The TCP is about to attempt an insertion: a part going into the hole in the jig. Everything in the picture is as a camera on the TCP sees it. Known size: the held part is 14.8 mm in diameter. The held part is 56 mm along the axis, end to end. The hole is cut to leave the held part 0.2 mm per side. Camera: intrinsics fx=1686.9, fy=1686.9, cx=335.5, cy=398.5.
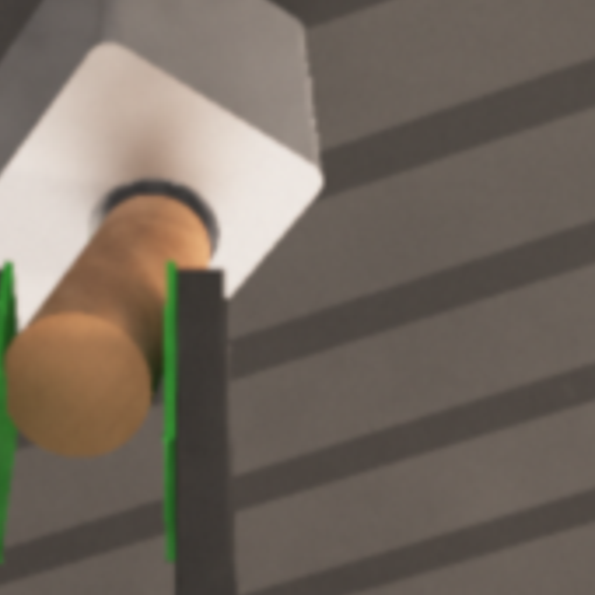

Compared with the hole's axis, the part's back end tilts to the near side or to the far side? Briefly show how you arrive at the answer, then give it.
Tip at [153, 251]
50 mm back along its center line: [86, 366]
If it were straight, that would be at [146, 511]
The difference has a component of 123.2 px to the near side
At about 7.42 px/mm, that's 123.2 / 7.42 = 16.6 mm
Its back end leans asin(16.6 / 50) = 19° that way, so its tip points to the far side
Final answer: near side
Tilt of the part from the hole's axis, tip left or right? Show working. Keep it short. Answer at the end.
Tip at [153, 251]
50 mm back along its center line: [86, 366]
If it were straight, that would be at [146, 511]
The difference has a component of 61.9 px left
At about 9.73 px/mm, that's 61.9 / 9.73 = 6.4 mm
Its back end leans asin(6.4 / 50) = 7° that way, so its tip points right
Final answer: right
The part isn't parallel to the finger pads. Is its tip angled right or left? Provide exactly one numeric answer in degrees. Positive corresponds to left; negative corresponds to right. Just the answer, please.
-7
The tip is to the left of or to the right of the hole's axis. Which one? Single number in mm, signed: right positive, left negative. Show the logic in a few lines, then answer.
Tip at [153, 251], hole at [153, 234]
Gap along the axis ≈ 4.2 mm
Pushed straight in, it lands at [153, 234]
Its miss has a component of 0.2 px left
Scale that way ≈ 7.67 px/mm
Offset = 0.2 / 7.67 = 0.0 mm
Final answer: 0.0
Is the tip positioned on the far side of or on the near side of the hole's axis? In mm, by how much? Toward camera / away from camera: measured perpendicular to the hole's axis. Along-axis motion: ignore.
0.0 mm
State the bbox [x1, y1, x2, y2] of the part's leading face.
[96, 195, 210, 307]
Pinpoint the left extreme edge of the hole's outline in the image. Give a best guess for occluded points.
[95, 232]
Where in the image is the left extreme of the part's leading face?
[96, 248]
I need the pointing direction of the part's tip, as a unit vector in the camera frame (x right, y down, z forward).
[0.03, -0.32, 0.95]
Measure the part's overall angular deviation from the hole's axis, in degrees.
21°
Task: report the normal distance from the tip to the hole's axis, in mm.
0.0 mm
